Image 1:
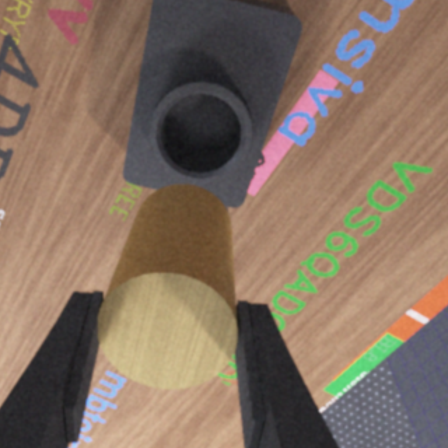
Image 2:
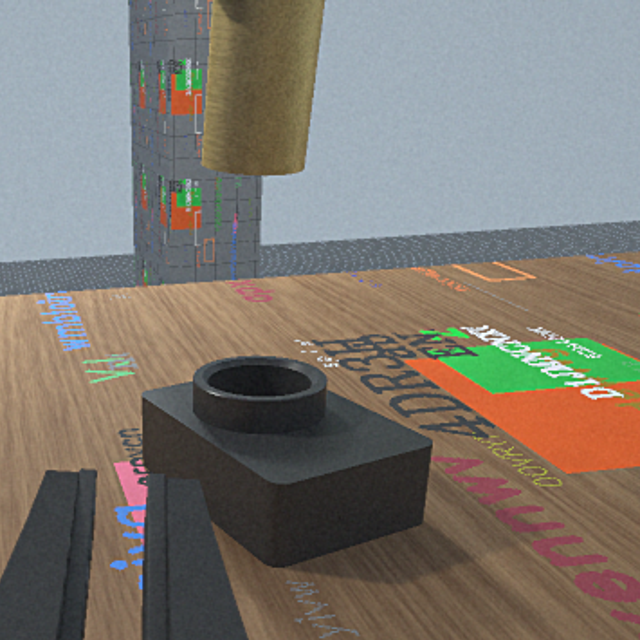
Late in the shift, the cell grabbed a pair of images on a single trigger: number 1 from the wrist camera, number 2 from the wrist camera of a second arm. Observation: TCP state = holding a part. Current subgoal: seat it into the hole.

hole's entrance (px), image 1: (200, 136)
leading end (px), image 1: (182, 230)
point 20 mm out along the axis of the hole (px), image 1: (198, 153)
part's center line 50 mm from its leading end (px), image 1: (169, 316)
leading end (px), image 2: (252, 165)
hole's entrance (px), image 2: (259, 376)
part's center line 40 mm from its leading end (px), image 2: (266, 20)
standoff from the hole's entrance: 66 mm
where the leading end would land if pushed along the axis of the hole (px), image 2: (246, 367)
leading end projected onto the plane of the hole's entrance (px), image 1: (193, 156)
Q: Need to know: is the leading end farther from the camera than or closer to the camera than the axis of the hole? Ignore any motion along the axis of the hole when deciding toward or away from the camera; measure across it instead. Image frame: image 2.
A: farther
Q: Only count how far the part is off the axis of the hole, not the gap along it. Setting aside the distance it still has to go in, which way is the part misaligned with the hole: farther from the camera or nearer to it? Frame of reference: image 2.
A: Farther
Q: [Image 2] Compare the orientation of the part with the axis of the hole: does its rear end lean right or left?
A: right
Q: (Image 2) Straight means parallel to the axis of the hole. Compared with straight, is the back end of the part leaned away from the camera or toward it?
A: Toward the camera
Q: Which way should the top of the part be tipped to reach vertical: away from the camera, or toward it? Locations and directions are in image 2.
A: away
